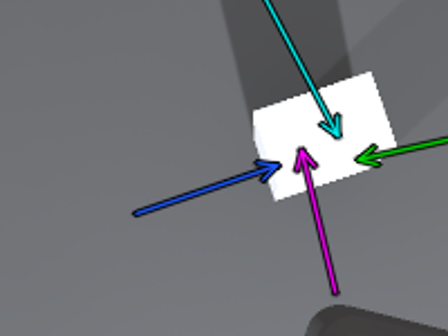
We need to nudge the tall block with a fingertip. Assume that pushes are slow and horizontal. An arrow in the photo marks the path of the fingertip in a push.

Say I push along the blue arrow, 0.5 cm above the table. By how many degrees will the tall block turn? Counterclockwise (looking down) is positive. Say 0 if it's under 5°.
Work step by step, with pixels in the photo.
The push goes from (135, 213) to (277, 165).
In the photo, it goes mostly right.
The center of mass is at (318, 142). Projected to the push's height, it's at (313, 152).
The push's line passes through the center of mass.
Pushing right, through the center of mass, slides it with almost no turn.
Answer: 0
